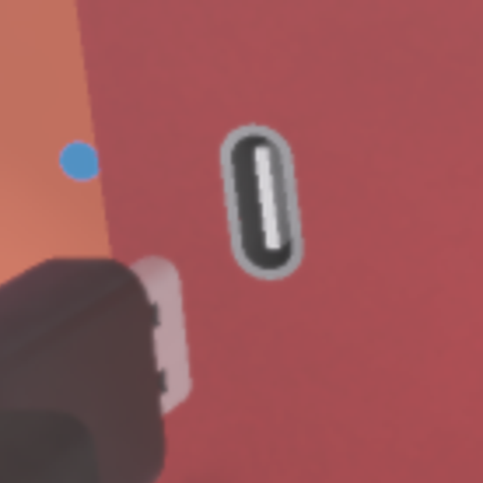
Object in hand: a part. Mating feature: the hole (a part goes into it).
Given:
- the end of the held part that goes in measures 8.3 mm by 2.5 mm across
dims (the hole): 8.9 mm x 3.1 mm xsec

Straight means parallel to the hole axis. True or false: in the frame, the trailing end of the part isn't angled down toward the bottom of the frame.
True
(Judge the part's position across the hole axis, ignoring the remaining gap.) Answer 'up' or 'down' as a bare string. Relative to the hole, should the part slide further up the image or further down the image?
down
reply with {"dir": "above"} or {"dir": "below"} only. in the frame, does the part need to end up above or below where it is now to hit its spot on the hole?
{"dir": "below"}
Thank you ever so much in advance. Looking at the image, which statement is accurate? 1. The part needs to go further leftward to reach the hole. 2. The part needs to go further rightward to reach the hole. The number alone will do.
1
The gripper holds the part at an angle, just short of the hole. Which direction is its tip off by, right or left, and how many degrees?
Right, 2.3 degrees
